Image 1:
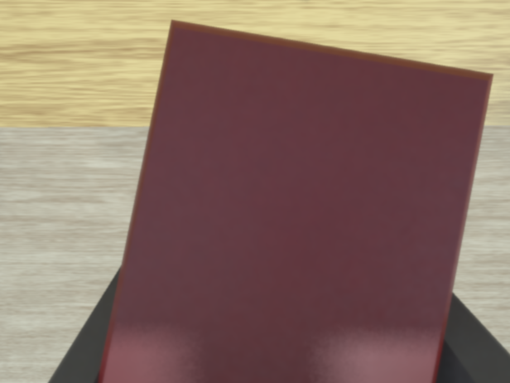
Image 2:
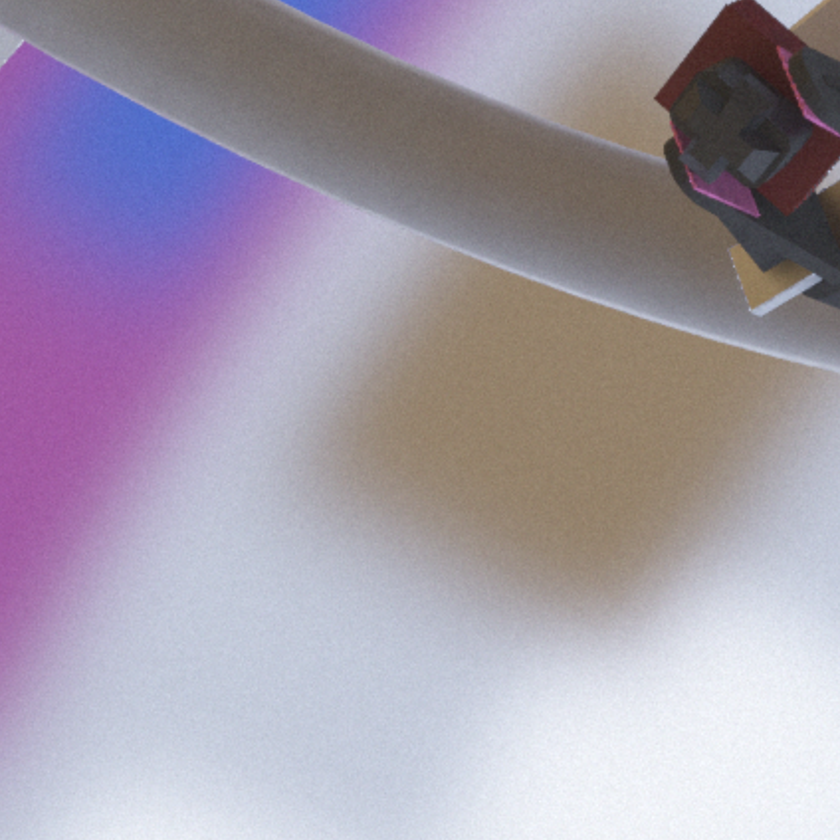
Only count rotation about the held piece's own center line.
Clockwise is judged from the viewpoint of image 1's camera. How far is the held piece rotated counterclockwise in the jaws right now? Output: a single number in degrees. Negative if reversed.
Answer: -16
